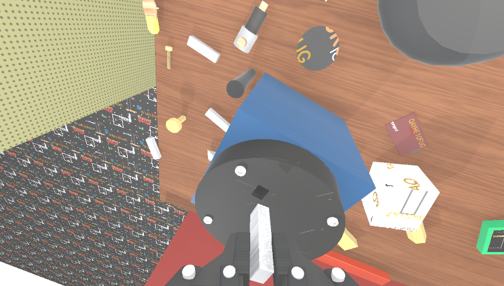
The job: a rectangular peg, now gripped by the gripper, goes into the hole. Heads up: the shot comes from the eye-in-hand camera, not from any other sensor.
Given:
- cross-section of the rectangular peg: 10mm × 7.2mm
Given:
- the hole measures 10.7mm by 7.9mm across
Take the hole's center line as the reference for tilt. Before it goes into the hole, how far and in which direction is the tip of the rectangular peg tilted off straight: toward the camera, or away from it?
5° away from the camera
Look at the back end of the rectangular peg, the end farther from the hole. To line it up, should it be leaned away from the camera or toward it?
Away
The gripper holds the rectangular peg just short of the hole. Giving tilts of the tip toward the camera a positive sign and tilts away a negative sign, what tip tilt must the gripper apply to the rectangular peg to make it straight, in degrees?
+5°
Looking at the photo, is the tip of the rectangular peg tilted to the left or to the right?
To the left.
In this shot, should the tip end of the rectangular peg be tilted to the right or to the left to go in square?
It should be tilted to the right.
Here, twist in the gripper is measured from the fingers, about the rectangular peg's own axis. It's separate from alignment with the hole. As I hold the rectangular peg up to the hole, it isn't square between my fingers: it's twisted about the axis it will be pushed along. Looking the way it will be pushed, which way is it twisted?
Clockwise
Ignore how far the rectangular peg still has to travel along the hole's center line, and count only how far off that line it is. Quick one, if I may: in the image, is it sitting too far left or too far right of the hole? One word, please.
right
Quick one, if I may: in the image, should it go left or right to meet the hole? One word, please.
left
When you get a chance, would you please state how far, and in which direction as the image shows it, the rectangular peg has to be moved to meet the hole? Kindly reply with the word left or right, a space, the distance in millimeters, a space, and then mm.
left 2 mm
